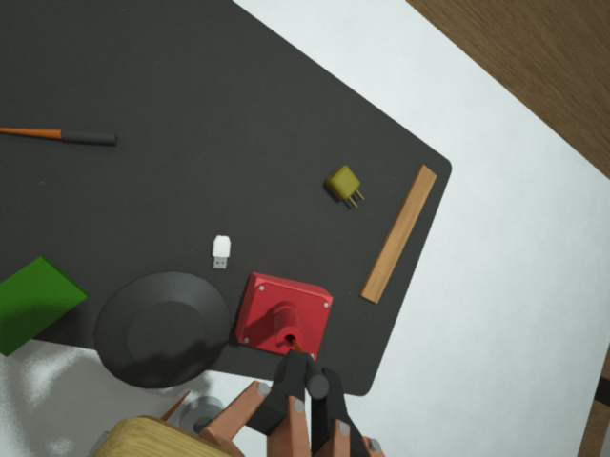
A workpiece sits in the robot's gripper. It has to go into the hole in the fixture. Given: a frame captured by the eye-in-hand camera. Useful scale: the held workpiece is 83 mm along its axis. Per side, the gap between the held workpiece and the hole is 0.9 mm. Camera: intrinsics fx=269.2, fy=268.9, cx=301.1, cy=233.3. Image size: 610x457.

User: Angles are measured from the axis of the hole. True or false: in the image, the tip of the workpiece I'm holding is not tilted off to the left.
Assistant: False
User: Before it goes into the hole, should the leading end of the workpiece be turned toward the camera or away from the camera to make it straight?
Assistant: toward
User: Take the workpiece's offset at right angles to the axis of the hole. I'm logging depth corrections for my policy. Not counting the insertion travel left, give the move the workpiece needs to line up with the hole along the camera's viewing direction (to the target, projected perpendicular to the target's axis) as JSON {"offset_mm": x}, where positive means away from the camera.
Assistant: {"offset_mm": 1.3}
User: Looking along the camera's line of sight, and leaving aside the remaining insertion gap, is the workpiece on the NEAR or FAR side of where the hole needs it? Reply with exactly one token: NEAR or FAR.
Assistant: NEAR
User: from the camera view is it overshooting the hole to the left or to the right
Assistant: to the right
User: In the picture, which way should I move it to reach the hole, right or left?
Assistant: left
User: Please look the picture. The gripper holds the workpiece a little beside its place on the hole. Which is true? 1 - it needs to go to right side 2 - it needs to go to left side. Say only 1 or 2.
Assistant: 2
